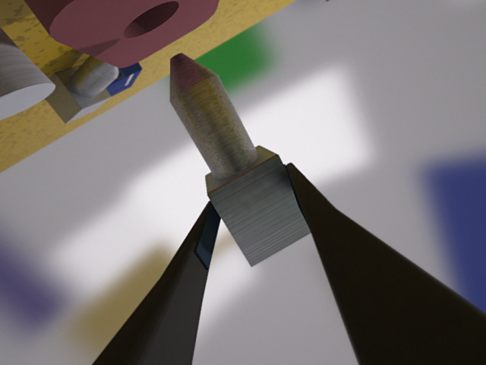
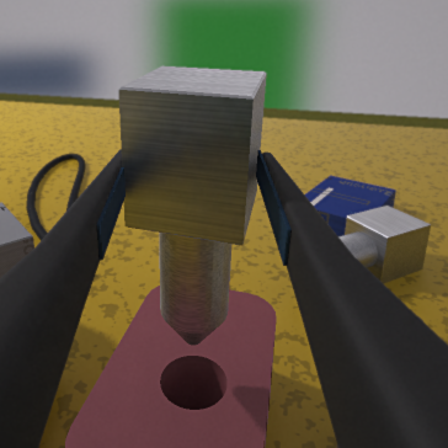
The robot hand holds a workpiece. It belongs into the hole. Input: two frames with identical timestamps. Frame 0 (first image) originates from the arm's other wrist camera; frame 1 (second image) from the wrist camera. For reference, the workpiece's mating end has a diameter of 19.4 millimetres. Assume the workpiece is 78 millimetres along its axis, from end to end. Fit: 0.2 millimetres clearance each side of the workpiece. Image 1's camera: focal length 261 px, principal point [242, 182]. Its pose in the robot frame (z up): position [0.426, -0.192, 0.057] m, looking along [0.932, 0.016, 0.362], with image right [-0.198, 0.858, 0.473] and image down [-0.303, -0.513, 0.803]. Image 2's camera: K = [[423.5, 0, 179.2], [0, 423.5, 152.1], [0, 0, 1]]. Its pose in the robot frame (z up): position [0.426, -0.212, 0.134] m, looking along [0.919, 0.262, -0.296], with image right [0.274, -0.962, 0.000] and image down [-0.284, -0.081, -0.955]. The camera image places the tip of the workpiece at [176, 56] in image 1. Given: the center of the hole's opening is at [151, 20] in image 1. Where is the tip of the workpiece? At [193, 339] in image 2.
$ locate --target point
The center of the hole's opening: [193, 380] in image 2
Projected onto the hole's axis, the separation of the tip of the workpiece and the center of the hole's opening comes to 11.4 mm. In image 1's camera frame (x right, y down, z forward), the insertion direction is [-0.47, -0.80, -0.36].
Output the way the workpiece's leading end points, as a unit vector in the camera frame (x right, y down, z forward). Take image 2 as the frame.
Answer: [-0.01, 0.93, 0.36]
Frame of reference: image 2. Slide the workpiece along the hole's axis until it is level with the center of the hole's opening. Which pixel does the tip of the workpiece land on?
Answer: [192, 369]
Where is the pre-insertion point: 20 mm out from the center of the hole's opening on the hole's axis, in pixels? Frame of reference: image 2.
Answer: [194, 324]
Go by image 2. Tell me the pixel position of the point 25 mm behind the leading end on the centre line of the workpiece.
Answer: [194, 268]
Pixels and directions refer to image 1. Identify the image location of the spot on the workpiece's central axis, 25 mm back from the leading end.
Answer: [212, 122]
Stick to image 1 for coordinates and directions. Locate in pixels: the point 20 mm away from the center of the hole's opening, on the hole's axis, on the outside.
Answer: [187, 81]
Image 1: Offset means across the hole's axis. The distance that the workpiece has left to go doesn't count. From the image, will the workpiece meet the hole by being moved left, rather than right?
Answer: Yes
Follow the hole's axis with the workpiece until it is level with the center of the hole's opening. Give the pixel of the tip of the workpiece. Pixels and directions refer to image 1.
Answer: [156, 22]
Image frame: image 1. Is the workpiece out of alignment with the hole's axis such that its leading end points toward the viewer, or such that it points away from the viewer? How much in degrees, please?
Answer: 3.7° away
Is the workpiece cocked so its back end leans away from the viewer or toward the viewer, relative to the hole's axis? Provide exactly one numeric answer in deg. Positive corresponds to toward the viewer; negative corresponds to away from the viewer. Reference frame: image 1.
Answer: 3.7
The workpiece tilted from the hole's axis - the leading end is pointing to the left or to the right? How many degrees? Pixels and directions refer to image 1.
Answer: 1.3° right
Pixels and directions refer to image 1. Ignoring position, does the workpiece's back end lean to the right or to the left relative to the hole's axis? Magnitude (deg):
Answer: 1.3° left
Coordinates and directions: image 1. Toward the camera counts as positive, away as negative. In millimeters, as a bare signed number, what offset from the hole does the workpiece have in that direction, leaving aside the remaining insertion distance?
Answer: -3.9
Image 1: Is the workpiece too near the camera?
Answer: No
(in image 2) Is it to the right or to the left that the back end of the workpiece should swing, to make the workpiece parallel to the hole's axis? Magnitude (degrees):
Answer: 0.5° left
